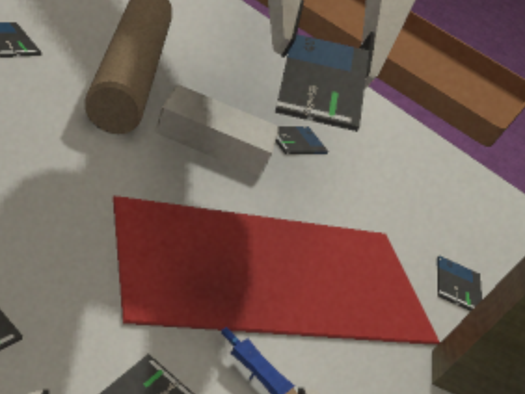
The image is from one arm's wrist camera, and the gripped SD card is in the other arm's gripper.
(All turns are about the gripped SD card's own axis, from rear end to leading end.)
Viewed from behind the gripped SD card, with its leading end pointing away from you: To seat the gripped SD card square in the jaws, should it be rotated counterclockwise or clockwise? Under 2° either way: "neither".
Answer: Counterclockwise
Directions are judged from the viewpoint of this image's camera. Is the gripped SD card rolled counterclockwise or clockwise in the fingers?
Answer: Counterclockwise
